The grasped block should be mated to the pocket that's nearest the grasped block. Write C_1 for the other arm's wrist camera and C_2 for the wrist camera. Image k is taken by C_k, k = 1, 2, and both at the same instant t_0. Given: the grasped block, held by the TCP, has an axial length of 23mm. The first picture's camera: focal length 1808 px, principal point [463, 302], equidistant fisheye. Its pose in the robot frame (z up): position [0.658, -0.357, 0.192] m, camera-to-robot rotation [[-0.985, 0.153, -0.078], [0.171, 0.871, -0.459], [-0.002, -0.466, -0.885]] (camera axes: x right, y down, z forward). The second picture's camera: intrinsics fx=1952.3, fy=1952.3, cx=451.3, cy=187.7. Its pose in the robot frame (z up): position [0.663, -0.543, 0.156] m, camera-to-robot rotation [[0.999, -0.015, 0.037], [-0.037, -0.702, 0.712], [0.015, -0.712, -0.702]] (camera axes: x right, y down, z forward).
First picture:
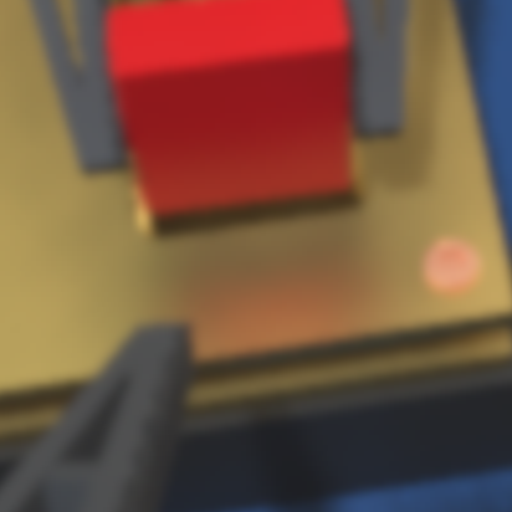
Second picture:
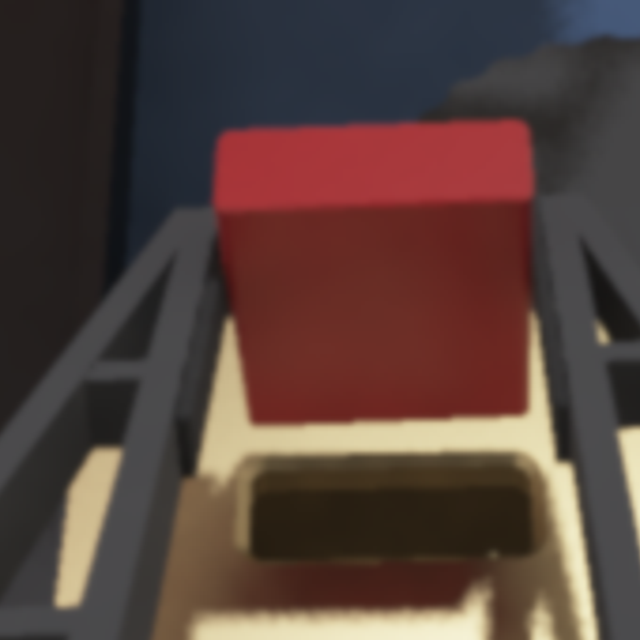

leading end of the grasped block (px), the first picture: [244, 169]
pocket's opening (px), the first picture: [249, 183]
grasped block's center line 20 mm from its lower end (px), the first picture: [228, 44]
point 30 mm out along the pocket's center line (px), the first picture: [214, 4]
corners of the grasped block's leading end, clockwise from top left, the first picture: [136, 151], [344, 124], [355, 188], [141, 216]
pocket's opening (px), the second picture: [391, 505]
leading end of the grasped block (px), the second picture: [388, 384]
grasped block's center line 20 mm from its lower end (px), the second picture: [375, 192]
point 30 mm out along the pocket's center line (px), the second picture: [387, 224]
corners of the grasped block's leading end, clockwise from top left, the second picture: [251, 350], [525, 340], [531, 419], [246, 430]
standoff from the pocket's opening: 9.1 mm
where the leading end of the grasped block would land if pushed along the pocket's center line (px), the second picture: [389, 461]
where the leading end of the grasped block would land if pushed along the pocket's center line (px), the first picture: [254, 217]

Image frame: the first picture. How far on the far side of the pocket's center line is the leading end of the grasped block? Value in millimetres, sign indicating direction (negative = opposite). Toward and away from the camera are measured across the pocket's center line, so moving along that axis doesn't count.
-4.1

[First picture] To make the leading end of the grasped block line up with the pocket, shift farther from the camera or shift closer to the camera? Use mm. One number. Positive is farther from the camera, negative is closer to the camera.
4.1

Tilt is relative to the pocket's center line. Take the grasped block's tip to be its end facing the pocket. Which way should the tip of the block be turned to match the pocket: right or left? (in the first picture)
Right

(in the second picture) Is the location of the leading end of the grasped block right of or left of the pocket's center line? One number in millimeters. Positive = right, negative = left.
-0.1
